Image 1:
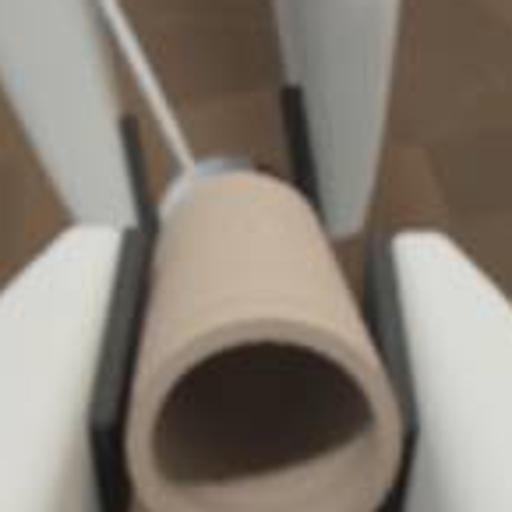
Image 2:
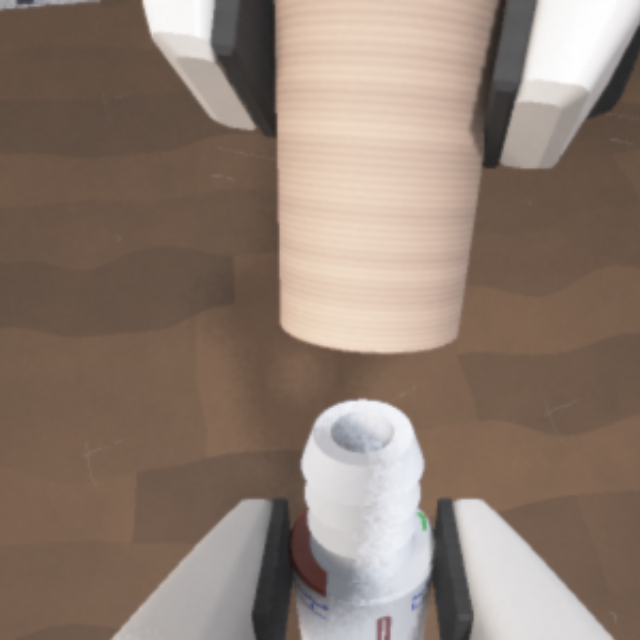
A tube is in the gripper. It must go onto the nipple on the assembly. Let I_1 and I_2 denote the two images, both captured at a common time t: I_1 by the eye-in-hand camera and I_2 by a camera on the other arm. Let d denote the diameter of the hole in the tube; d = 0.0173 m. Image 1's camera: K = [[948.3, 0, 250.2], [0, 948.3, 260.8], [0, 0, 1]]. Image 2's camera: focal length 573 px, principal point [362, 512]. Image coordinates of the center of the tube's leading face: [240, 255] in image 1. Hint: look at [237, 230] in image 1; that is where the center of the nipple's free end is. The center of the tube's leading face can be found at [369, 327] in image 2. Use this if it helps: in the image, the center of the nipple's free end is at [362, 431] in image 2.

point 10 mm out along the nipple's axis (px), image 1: [241, 230]
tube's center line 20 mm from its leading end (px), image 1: [248, 313]
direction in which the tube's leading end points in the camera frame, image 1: [-0.05, -0.31, 0.95]
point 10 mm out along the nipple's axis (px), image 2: [362, 366]
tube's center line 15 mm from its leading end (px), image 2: [378, 181]
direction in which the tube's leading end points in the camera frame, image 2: [-0.06, 0.84, 0.54]
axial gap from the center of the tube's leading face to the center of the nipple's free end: 13.4 mm
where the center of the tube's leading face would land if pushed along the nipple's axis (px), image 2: [368, 416]
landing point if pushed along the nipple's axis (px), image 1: [236, 253]
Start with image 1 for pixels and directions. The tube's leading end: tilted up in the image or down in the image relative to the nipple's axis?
up
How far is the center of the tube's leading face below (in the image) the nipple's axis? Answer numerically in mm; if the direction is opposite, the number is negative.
3.1
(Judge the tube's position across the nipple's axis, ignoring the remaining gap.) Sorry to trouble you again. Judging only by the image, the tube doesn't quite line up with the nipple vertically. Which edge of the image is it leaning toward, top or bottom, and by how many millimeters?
Bottom, 3.1 mm
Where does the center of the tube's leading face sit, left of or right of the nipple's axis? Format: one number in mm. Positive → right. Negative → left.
-0.2
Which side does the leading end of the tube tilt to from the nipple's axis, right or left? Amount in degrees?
0°
